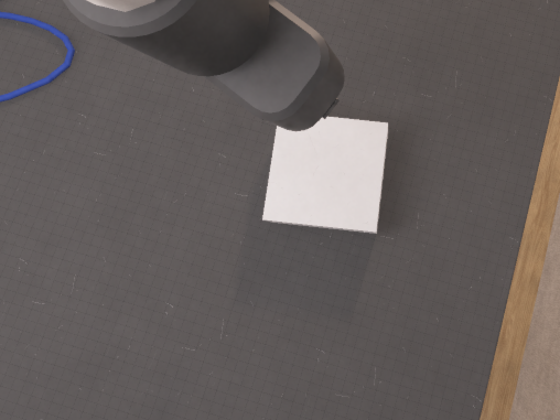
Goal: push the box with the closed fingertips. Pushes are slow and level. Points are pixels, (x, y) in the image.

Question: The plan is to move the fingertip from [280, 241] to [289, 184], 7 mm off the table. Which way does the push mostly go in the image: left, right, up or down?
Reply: up

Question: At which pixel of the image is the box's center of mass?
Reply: [328, 173]

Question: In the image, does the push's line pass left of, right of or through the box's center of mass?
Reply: Left of it

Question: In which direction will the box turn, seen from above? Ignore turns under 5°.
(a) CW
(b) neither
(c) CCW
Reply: a
